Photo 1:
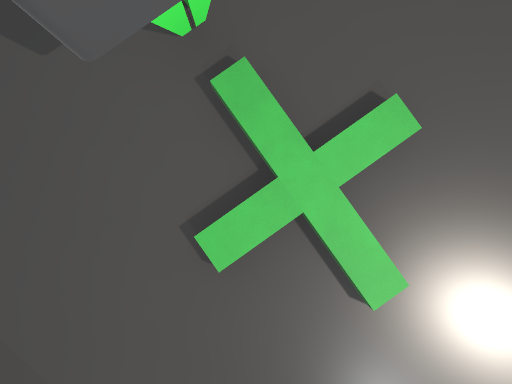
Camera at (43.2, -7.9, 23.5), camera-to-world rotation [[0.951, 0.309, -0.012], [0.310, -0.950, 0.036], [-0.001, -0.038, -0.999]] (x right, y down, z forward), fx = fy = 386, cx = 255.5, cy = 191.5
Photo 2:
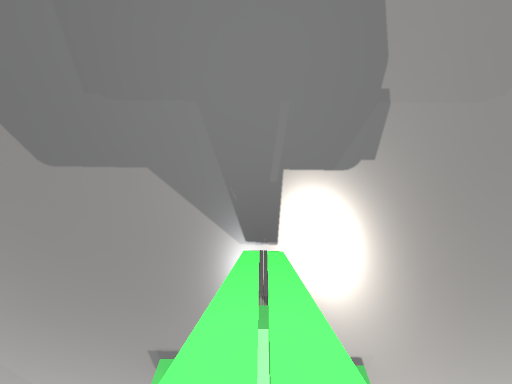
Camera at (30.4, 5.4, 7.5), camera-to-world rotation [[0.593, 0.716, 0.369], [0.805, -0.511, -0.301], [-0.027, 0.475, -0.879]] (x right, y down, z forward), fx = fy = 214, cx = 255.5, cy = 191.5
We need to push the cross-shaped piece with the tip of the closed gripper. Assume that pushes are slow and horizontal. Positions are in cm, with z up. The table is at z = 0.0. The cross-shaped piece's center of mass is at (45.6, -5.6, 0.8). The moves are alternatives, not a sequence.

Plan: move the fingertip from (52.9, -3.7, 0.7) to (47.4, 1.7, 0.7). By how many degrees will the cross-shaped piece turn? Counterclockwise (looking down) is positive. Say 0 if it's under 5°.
27

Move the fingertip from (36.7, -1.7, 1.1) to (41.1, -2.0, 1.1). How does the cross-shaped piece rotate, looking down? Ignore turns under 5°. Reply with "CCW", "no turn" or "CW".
CW

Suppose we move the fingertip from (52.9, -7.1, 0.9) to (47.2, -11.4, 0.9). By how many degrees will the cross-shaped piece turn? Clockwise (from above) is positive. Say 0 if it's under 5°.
36

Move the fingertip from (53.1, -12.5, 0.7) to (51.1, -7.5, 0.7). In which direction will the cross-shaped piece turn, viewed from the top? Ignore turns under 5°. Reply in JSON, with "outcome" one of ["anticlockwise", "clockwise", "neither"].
{"outcome": "anticlockwise"}

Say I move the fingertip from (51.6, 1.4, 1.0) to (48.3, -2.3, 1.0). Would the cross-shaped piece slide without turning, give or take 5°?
Yes

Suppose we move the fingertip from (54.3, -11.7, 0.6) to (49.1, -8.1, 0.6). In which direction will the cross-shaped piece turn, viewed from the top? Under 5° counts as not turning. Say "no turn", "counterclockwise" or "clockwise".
no turn

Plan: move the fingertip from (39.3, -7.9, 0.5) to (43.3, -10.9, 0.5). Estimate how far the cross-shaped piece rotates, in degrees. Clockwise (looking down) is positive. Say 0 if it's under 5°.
-18

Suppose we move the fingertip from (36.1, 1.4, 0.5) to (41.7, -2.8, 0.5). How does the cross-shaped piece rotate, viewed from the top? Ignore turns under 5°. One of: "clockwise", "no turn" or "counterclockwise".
no turn

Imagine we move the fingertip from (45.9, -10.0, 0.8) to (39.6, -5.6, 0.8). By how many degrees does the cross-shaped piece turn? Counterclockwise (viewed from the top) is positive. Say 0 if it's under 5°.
-40

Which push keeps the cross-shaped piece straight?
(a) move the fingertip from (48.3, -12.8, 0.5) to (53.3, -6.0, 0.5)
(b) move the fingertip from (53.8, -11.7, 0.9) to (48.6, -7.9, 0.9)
(b)

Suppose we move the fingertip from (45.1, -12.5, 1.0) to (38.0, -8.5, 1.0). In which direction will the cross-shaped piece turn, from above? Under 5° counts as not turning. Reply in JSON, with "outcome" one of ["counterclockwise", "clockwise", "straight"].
{"outcome": "clockwise"}
